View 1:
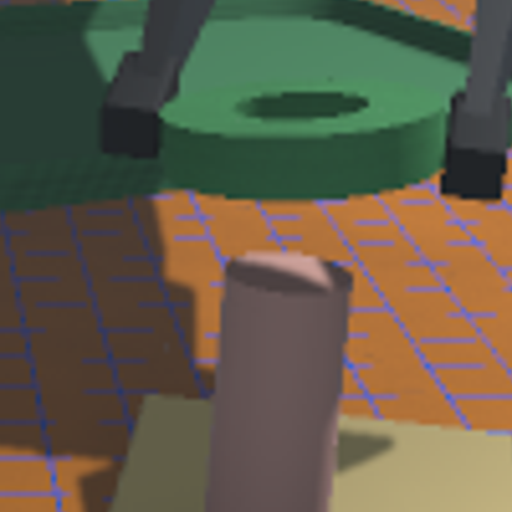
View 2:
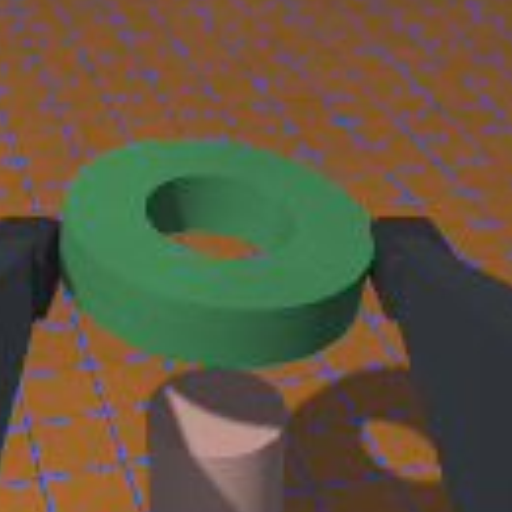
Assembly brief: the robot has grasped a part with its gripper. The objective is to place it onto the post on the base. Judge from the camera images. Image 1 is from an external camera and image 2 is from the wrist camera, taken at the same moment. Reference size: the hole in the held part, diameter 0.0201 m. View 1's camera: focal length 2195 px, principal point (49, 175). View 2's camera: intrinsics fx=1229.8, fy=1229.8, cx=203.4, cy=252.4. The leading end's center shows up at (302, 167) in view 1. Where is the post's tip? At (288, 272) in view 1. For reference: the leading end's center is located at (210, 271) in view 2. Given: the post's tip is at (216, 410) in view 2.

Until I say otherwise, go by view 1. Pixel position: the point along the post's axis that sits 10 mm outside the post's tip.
(294, 210)

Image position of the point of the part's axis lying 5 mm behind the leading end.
(301, 134)

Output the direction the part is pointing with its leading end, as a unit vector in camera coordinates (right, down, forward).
[0.06, 0.97, 0.23]

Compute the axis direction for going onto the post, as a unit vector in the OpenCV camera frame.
[-0.06, 0.96, 0.28]

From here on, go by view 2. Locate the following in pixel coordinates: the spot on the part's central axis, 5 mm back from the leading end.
(215, 241)

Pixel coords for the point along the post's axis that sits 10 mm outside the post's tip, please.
(218, 352)

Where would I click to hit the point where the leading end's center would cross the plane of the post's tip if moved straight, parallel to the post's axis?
(207, 380)

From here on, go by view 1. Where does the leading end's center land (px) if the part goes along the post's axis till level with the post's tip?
(291, 287)

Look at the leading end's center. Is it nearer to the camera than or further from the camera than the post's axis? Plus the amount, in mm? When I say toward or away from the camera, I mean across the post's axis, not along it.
6.7 mm nearer

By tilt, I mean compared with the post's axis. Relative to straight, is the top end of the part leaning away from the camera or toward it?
It leans 2 degrees away from the camera.

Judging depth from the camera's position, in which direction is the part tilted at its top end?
Away from the camera's position

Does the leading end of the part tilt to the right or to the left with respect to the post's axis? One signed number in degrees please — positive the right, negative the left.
7

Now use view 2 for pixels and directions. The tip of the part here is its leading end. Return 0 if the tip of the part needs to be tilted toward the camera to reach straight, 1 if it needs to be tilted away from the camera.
0

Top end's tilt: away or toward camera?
toward
